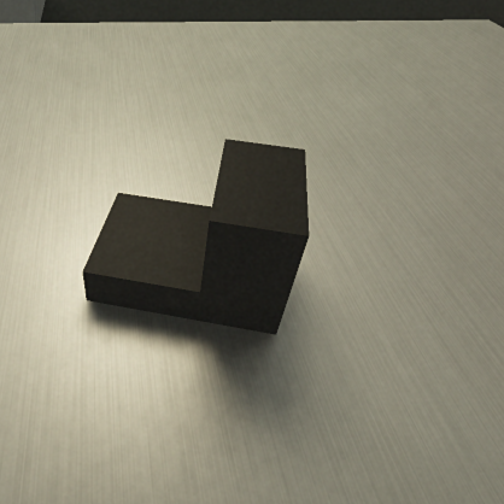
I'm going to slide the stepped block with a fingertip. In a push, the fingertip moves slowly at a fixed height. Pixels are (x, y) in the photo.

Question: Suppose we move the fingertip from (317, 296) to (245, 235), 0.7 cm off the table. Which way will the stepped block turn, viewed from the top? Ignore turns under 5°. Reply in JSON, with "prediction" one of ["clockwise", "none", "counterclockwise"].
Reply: {"prediction": "counterclockwise"}
